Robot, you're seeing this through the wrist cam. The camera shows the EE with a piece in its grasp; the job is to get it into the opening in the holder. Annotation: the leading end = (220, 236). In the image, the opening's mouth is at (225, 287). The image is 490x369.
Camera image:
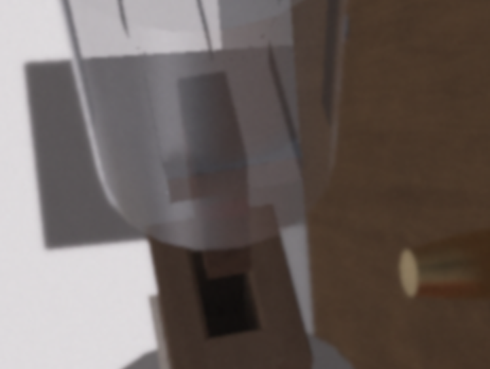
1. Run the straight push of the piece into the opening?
Yes. It's lined up and straight, so guide it straight in.

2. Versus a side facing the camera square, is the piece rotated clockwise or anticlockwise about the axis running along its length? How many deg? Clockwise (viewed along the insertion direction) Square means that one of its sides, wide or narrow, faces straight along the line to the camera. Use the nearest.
Anticlockwise, 6.7°

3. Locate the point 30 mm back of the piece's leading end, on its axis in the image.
(205, 46)

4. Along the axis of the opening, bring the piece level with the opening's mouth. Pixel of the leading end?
(225, 288)

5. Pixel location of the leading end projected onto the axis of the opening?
(221, 235)
